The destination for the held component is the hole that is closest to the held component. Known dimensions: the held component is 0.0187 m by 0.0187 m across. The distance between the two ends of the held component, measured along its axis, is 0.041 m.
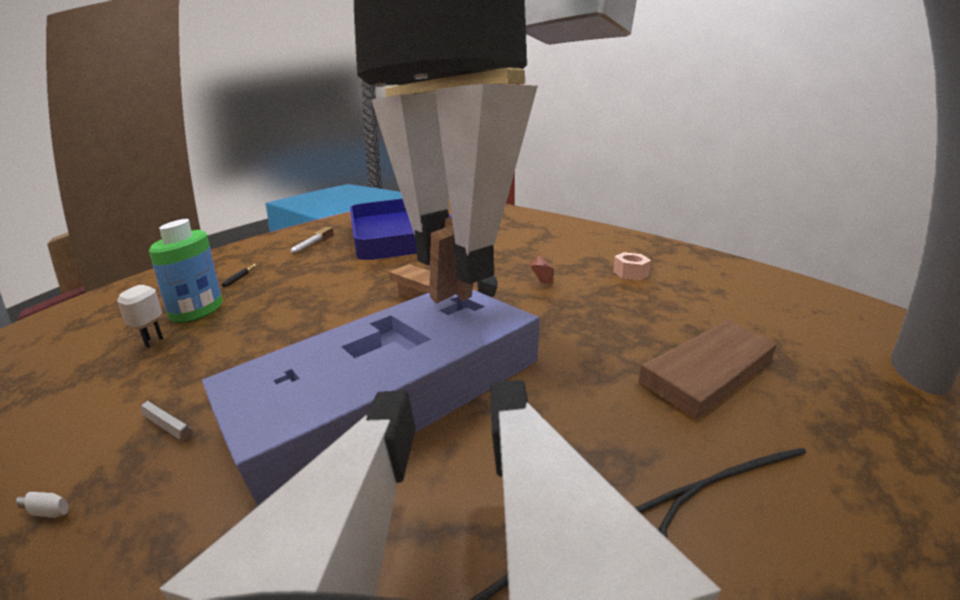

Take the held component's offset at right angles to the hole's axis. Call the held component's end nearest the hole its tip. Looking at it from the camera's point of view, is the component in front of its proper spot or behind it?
behind

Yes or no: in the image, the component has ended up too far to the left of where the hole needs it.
Yes

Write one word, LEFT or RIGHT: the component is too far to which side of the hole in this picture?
LEFT

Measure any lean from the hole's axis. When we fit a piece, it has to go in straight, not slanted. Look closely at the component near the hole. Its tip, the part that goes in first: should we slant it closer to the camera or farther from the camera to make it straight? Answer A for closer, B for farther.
A

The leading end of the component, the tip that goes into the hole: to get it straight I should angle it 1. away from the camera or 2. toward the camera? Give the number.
2

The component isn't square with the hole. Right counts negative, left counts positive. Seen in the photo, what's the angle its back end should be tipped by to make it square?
5.5°

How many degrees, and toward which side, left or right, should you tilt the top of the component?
5.5 degrees, left
